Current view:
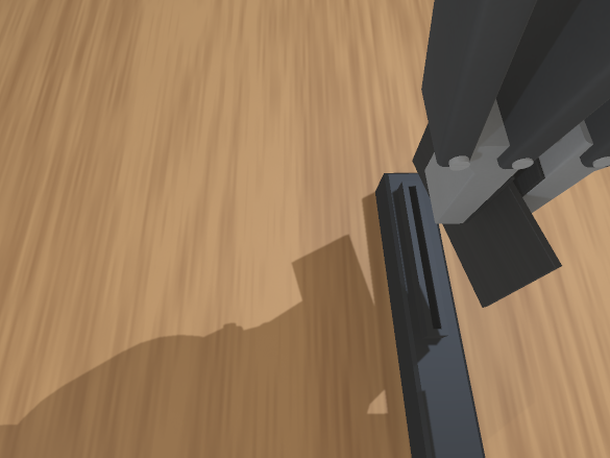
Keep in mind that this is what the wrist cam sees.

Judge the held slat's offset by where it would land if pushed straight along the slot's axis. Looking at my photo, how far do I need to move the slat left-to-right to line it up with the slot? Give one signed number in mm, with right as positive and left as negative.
-2 mm
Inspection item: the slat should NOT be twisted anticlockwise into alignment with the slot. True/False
True
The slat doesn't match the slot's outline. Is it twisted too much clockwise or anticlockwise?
anticlockwise
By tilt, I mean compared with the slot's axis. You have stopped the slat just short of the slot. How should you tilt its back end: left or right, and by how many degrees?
Right, 4.3°
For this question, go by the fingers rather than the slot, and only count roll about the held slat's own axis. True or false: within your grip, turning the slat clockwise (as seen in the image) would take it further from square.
False
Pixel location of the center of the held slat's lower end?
(446, 228)
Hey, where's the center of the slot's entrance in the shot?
(423, 252)
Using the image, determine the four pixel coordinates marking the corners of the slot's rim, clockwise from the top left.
(408, 186), (415, 186), (441, 328), (433, 328)
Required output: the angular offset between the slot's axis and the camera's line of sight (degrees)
25.7 degrees
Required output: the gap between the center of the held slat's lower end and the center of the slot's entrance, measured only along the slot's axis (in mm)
26 mm
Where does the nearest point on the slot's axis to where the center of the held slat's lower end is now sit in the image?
(443, 232)
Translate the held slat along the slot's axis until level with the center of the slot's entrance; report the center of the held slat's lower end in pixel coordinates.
(426, 248)
